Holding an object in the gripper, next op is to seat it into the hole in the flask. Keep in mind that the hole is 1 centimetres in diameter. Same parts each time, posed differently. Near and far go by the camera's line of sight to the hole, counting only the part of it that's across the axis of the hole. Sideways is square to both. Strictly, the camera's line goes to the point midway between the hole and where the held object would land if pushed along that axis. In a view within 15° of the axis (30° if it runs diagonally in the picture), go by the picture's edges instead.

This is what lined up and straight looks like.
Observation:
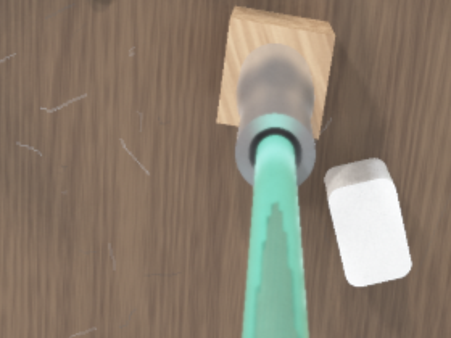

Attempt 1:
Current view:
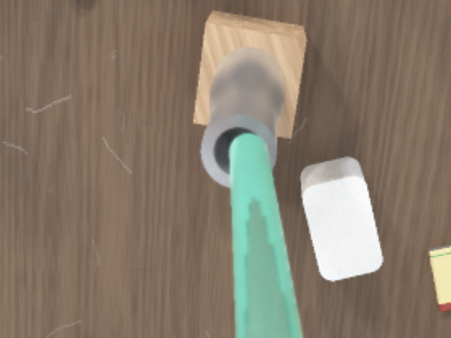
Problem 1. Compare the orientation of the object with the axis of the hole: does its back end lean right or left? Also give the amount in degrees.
3° right

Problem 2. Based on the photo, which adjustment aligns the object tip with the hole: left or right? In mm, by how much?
2.4 mm left

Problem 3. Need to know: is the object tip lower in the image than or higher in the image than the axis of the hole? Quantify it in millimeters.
2.9 mm higher

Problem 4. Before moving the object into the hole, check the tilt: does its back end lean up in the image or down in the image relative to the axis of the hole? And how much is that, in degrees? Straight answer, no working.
0°

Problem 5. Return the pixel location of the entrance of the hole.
(238, 152)

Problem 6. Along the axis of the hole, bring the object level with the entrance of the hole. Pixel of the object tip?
(250, 137)

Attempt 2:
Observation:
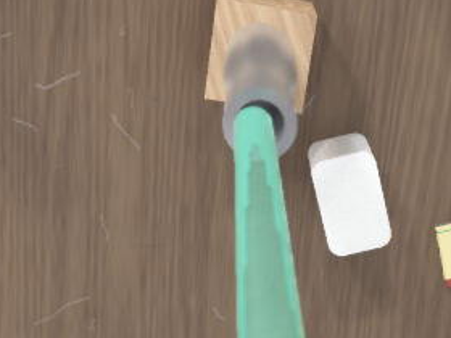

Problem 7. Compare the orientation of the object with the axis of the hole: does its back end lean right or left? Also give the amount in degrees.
1° right

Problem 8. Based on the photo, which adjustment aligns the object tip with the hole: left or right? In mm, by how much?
1.0 mm right

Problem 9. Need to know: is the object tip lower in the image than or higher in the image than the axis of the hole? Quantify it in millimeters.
3.5 mm higher

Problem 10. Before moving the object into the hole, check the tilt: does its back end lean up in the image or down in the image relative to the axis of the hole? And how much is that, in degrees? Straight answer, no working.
2° down

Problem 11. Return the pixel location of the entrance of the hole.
(259, 124)

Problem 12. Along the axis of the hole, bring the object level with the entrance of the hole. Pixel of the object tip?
(254, 107)

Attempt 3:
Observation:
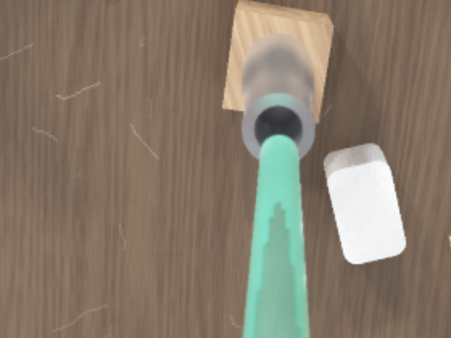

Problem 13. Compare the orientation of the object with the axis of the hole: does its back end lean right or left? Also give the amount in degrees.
0°

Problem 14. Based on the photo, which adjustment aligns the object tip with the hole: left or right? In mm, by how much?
0.1 mm left

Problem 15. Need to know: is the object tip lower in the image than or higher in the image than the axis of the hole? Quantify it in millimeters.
0.4 mm lower

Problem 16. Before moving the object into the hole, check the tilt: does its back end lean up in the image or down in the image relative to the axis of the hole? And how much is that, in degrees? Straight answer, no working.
0°

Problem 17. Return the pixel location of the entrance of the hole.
(278, 130)

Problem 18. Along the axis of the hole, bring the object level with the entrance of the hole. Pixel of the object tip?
(279, 132)

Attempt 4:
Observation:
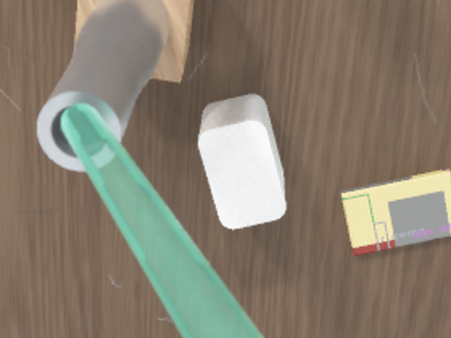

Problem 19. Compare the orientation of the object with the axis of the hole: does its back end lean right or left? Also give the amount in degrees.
14° right

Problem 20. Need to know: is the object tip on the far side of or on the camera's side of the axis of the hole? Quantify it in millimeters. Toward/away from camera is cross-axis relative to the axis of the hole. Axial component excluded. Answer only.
3.1 mm to the camera's side

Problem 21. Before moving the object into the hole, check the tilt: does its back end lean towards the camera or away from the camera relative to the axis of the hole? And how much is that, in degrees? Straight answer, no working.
10° towards

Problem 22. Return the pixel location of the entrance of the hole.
(79, 132)

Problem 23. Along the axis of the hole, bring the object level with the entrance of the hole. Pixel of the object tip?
(84, 116)

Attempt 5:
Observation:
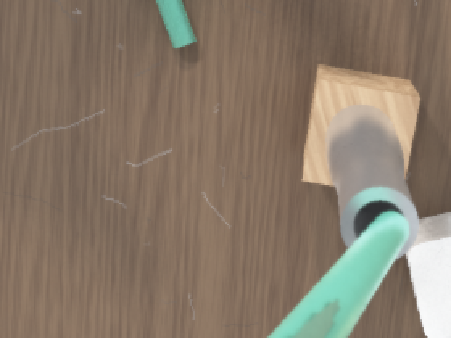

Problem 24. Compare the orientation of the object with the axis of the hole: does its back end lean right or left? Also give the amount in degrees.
10° left

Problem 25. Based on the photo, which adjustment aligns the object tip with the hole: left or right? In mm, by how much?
2.1 mm left

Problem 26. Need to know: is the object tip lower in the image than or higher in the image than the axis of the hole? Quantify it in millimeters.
0.5 mm lower

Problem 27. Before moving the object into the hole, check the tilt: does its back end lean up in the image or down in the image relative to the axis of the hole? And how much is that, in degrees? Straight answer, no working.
7° up

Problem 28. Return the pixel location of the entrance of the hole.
(379, 225)

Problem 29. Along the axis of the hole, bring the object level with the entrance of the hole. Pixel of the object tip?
(390, 228)

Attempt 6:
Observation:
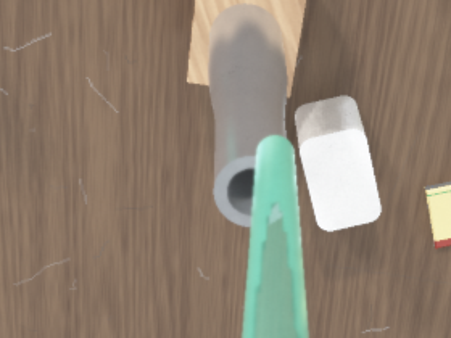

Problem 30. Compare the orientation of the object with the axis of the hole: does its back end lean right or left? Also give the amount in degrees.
1° left

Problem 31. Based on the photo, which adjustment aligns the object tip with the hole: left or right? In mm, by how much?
4.6 mm left

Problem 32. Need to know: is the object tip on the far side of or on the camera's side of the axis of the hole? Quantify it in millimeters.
7.9 mm to the camera's side

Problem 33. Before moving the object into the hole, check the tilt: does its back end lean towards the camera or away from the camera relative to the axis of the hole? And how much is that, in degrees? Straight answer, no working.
11° towards

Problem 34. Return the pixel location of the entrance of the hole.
(253, 192)

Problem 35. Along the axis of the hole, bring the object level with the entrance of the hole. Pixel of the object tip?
(275, 152)

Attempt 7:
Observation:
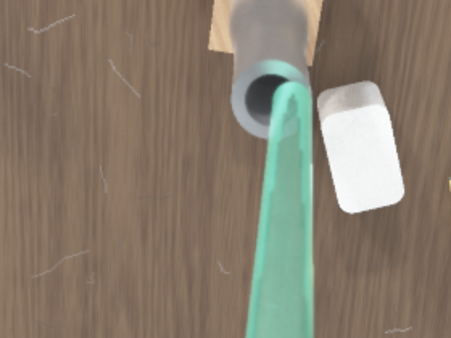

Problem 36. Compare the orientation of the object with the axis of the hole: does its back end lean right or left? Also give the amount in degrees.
2° left

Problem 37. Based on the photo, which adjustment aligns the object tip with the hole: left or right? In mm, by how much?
3.7 mm left

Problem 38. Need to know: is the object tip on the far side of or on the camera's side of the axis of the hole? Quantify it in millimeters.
0.5 mm to the camera's side

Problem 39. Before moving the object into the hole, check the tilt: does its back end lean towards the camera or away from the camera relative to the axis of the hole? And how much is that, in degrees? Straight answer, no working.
0°

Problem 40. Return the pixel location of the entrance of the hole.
(271, 100)

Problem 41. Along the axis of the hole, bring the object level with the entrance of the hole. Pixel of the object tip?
(291, 96)
